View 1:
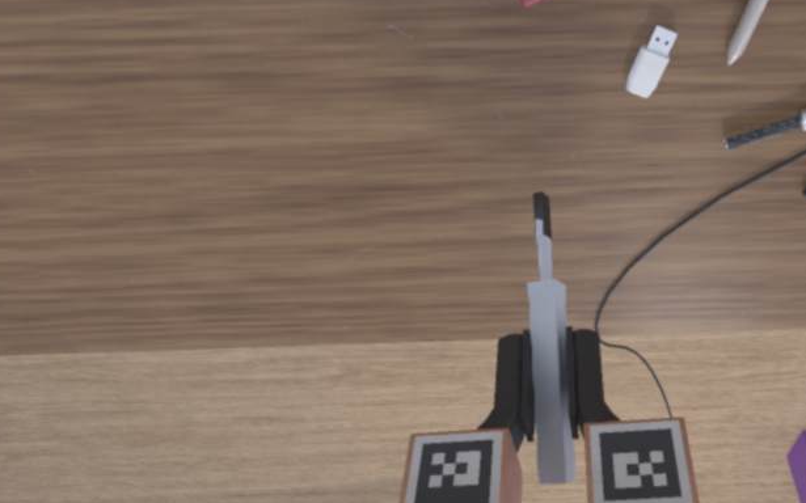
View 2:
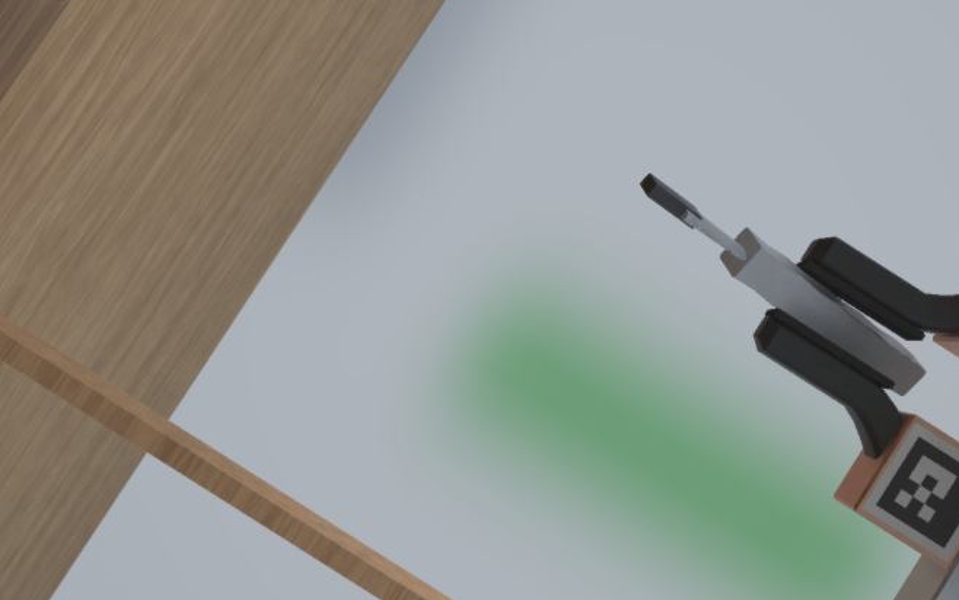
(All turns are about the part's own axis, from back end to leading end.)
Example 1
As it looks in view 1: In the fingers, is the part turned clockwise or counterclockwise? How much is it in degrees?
Counterclockwise, 19 deg
